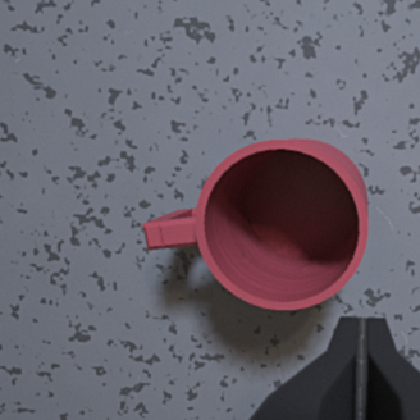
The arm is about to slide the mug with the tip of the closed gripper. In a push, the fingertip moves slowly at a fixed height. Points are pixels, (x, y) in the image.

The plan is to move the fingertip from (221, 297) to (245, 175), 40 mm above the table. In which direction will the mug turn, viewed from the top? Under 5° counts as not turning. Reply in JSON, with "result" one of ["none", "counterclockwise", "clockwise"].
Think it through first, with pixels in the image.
In the image, it goes mostly up.
The center of mass is at (284, 213).
The push's line passes left of the center of mass.
Pushing up, left of the center of mass, turns it clockwise.
Answer: {"result": "clockwise"}
